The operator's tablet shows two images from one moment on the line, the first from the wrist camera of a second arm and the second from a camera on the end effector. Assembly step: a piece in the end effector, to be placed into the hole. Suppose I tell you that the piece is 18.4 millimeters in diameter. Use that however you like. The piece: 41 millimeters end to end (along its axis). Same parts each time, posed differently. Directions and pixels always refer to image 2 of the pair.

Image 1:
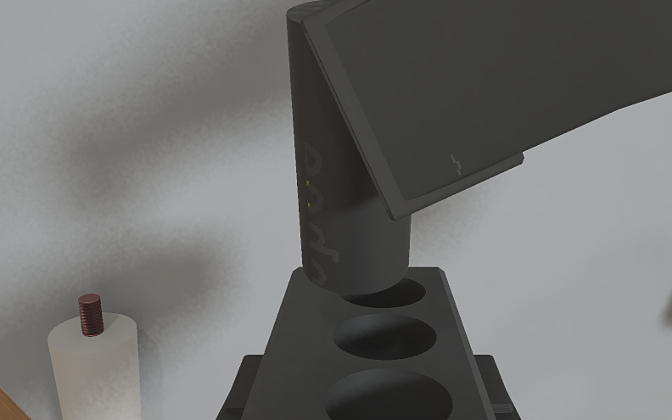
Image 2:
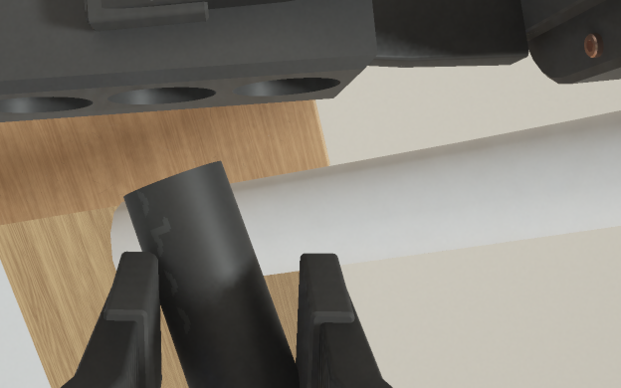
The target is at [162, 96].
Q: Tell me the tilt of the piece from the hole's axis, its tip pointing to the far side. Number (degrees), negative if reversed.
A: 2
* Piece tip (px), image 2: [172, 179]

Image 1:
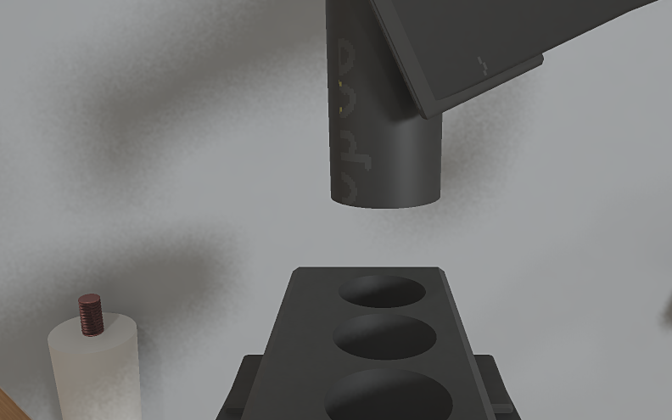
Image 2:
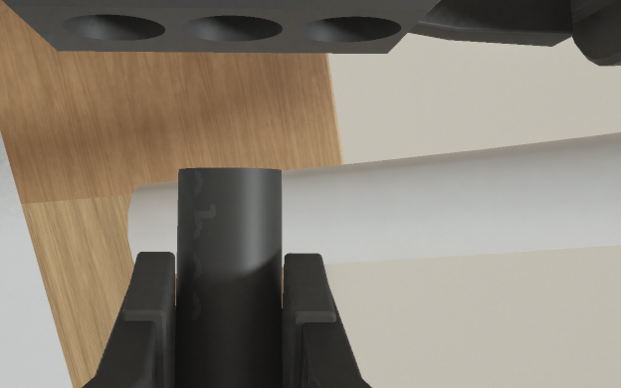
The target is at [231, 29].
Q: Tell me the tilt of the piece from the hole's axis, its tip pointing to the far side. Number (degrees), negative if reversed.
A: -1
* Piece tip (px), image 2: [230, 170]

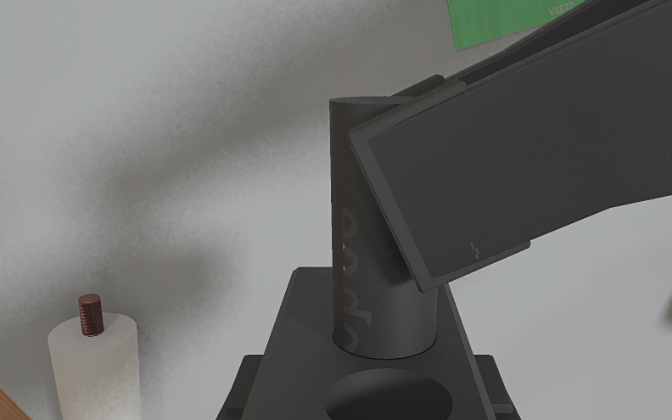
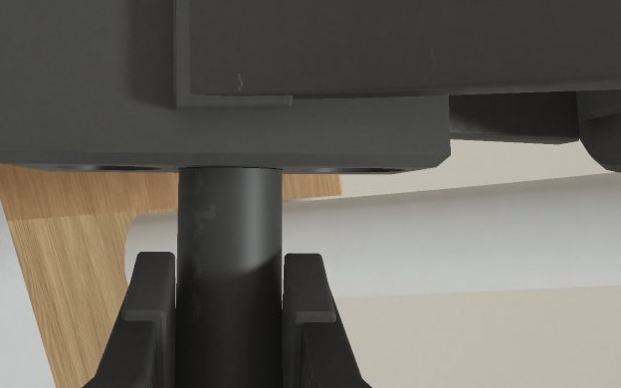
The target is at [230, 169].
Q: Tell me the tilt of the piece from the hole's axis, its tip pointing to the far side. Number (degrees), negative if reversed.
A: 0
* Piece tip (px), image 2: [230, 170]

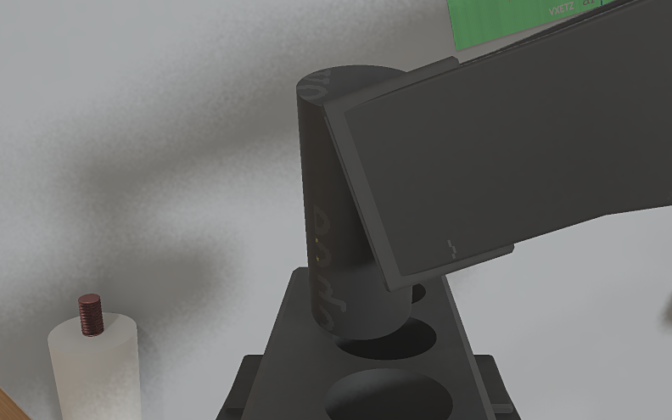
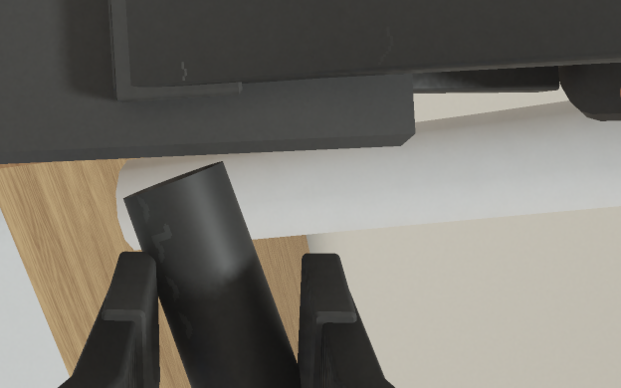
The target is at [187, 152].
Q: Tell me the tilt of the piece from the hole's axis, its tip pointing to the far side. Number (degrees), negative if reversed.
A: 1
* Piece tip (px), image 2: [173, 179]

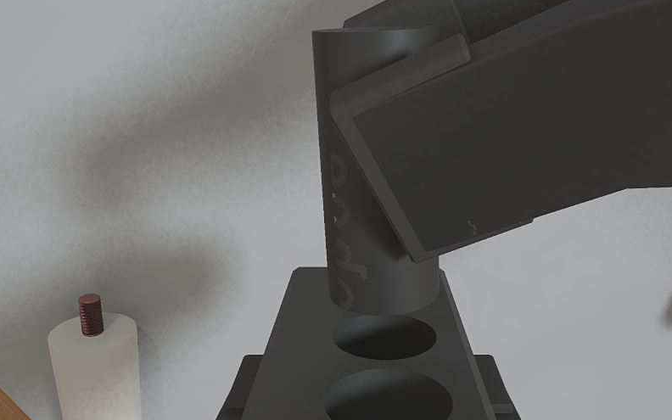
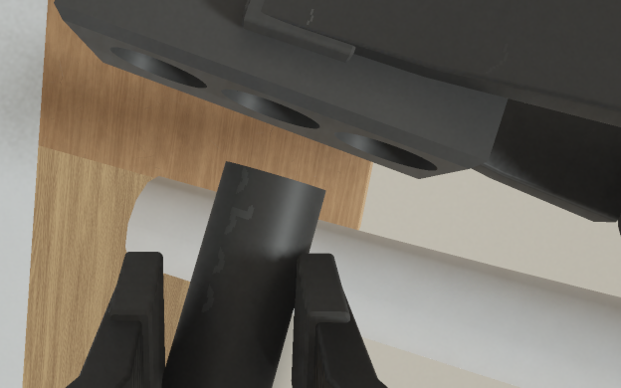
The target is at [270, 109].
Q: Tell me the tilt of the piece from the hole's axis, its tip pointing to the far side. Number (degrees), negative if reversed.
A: -2
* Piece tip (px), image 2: [275, 176]

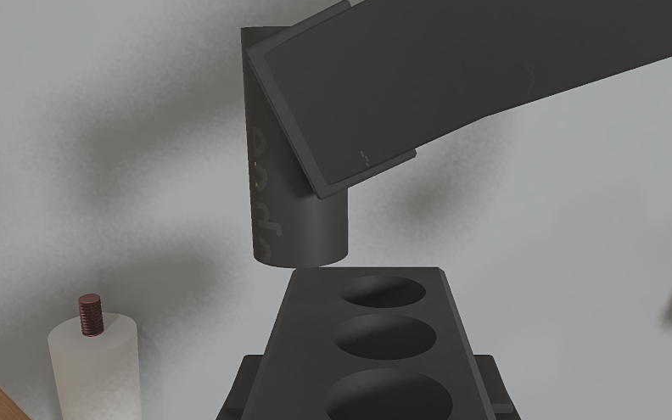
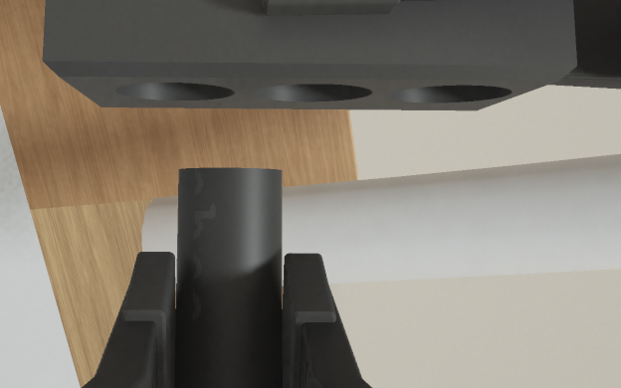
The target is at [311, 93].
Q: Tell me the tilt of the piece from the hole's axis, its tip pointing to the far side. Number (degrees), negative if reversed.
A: 0
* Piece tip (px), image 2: [230, 170]
